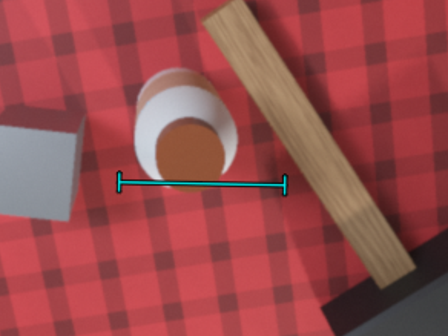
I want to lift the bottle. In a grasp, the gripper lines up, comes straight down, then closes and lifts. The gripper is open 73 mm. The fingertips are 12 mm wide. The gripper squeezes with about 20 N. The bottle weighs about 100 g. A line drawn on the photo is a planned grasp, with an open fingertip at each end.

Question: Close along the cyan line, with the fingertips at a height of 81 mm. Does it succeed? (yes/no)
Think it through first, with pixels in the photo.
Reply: Open fingertips: (119, 182) and (284, 185)
Way in: clear.
The fingers overlap it by 28 mm from their tips.
They meet a corner or a slope.
That's too steep for friction to hold.
Answer: no
